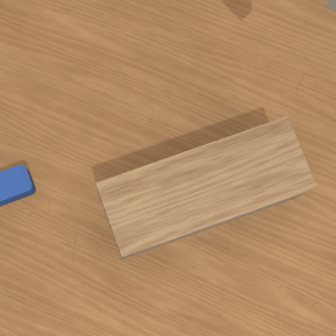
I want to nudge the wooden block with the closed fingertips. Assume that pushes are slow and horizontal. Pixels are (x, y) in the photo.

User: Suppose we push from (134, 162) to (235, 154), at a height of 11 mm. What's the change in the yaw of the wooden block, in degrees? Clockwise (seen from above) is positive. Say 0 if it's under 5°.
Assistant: 7
